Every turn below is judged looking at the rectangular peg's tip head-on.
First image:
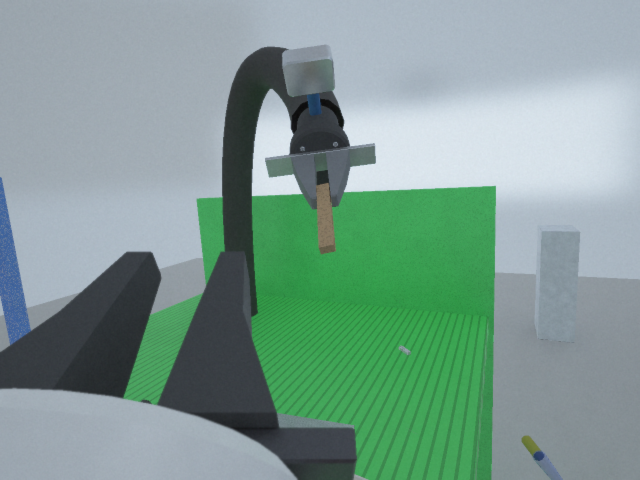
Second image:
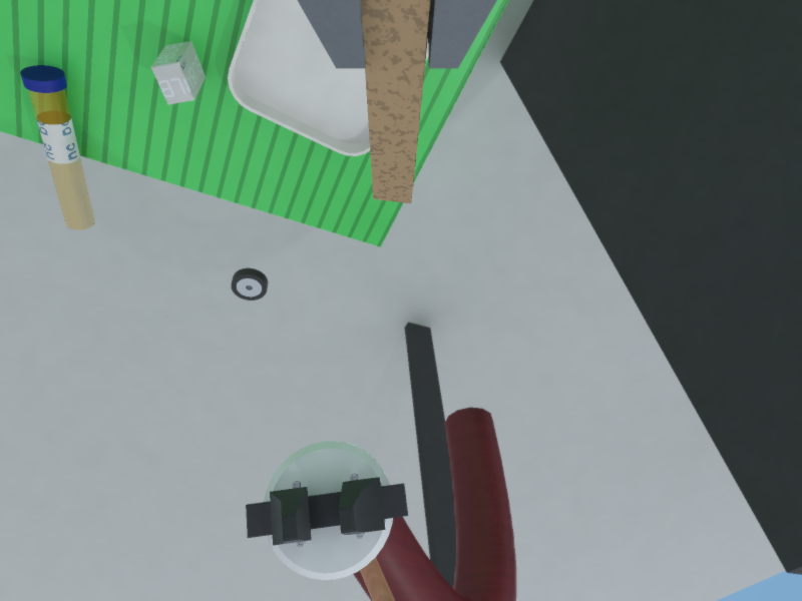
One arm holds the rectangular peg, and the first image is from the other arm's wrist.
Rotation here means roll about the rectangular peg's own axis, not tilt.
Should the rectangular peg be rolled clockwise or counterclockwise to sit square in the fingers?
clockwise
